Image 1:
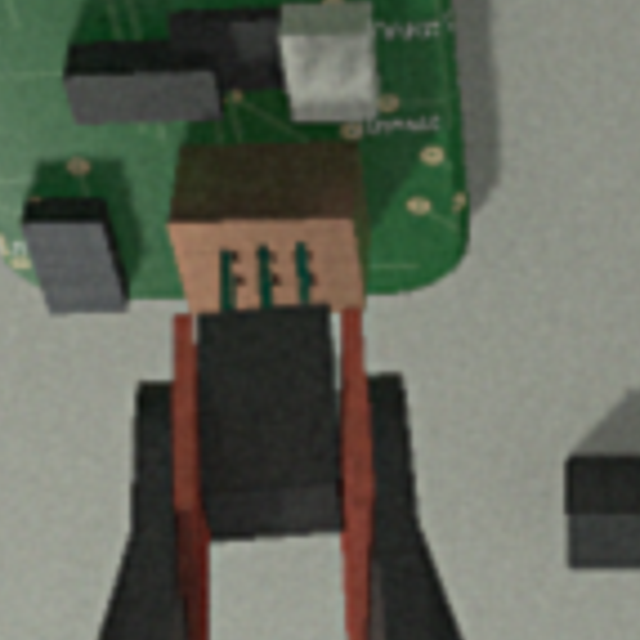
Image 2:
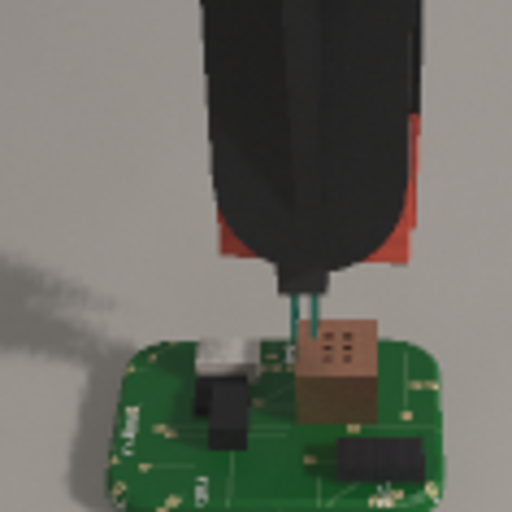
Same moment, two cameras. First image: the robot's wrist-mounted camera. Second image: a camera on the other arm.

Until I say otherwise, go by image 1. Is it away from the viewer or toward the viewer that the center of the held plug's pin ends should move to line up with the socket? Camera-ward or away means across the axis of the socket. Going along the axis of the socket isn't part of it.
Away
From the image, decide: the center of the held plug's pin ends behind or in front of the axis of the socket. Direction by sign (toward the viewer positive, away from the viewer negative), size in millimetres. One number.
+4.0
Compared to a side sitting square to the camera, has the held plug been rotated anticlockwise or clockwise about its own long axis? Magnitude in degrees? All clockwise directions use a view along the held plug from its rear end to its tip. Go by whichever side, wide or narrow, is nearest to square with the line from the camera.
4.9° anticlockwise
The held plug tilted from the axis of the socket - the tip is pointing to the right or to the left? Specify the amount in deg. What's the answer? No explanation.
5.9° left
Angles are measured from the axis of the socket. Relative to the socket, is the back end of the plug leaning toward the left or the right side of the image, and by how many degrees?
Toward the right side, 5.9 degrees
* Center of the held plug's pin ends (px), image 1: (265, 260)
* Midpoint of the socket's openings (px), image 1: (268, 268)
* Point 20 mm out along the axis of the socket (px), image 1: (244, 511)
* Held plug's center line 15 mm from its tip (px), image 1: (271, 442)
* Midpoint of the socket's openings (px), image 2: (337, 346)
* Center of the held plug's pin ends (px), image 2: (305, 327)
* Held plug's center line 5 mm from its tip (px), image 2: (304, 290)
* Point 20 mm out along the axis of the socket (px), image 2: (335, 203)
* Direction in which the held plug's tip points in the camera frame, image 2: [0.02, 0.86, 0.52]
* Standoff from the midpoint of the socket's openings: 2.5 mm
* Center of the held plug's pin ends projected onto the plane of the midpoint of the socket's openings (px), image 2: (305, 344)
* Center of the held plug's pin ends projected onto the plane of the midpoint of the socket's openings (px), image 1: (268, 231)
